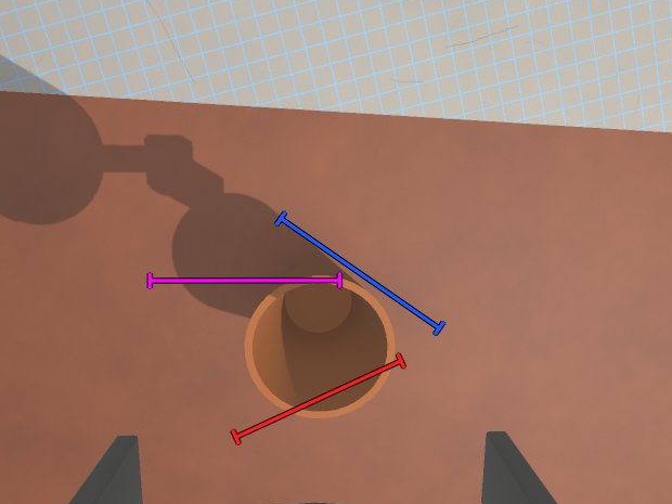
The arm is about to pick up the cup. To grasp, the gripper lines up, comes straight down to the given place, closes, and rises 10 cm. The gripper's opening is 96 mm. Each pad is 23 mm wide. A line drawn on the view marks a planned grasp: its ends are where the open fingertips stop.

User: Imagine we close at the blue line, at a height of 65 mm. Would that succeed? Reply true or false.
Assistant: false
